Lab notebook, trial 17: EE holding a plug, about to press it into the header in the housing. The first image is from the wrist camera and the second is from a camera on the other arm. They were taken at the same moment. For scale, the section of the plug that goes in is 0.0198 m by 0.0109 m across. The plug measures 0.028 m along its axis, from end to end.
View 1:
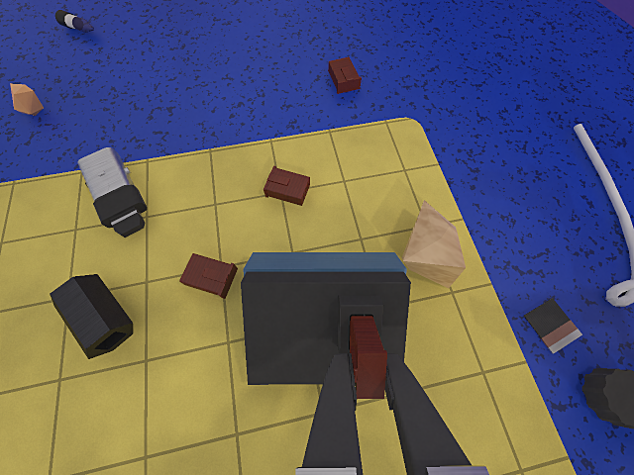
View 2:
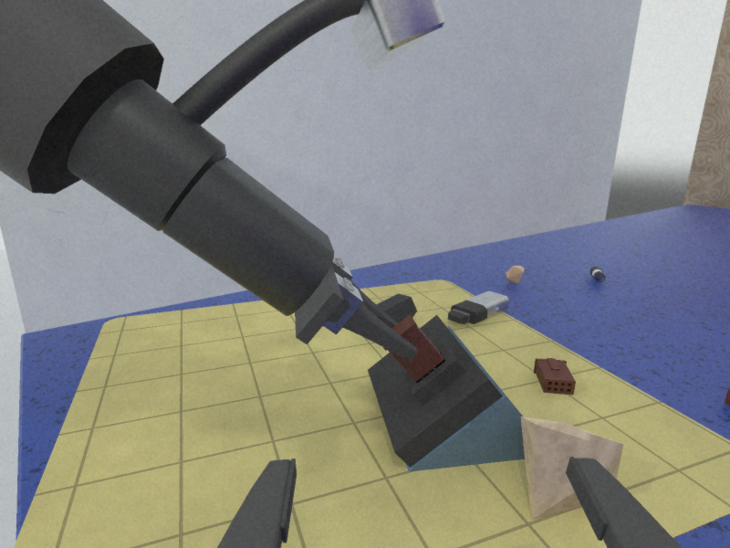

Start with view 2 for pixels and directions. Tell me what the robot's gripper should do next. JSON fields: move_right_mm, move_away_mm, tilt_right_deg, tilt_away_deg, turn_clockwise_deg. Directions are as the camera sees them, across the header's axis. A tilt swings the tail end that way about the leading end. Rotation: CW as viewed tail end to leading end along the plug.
{"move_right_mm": 0.0, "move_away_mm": 0.0, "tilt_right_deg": 0, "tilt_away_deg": 0, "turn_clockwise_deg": 0}
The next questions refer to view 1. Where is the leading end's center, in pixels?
(361, 334)
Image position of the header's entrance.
(360, 332)
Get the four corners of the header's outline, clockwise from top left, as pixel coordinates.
(349, 314), (373, 314), (371, 350), (348, 350)
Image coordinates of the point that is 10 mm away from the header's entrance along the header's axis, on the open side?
(363, 345)
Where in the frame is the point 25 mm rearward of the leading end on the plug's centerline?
(369, 370)
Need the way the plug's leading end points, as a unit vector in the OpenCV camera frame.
[-0.01, -0.26, 0.97]
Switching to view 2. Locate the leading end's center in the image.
(427, 366)
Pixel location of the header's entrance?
(428, 367)
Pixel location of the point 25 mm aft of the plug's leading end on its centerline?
(400, 335)
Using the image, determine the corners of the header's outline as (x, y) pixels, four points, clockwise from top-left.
(411, 373), (439, 351), (446, 360), (416, 383)
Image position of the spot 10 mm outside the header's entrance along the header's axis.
(418, 355)
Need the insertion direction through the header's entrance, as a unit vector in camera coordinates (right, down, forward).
[0.61, 0.72, 0.33]
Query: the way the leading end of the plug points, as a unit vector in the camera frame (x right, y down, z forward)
[0.61, 0.72, 0.33]
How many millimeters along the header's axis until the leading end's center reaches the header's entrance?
1.1 mm
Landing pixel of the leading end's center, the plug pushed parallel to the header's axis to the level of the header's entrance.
(428, 367)
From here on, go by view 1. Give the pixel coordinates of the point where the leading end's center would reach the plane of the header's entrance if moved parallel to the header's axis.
(360, 332)
